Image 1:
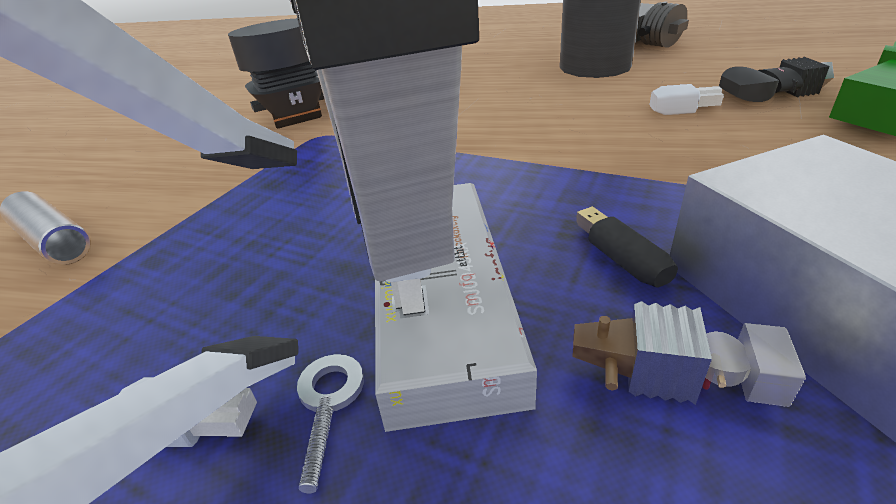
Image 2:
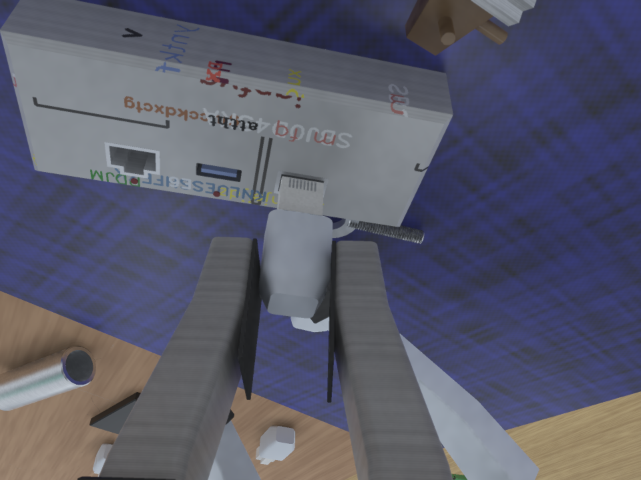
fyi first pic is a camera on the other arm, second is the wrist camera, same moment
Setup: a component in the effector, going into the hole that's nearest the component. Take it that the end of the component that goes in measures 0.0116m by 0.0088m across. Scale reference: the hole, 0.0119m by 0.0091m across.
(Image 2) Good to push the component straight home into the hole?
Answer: Yes. It's lined up and straight, so slide it straight in.

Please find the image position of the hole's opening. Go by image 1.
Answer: [413, 301]

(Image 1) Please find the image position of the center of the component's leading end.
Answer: [412, 300]

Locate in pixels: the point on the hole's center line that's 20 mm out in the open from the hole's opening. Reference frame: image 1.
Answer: [405, 251]

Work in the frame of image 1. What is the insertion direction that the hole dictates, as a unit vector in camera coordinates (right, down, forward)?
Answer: [0.08, 0.80, 0.60]

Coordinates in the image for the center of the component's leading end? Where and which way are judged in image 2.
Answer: [301, 187]

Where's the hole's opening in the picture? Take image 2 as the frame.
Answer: [300, 186]

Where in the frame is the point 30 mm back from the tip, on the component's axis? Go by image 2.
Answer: [294, 275]

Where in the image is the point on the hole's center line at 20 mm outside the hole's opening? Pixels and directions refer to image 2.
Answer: [296, 241]

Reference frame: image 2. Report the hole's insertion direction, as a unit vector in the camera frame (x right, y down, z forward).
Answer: [0.02, -0.78, 0.63]

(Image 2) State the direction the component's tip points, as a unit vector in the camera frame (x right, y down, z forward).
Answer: [0.03, -0.78, 0.62]

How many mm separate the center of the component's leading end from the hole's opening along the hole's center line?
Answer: 0 mm

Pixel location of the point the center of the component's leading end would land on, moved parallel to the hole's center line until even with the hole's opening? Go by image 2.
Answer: [301, 186]

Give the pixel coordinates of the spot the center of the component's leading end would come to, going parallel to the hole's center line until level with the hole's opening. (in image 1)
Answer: [412, 301]
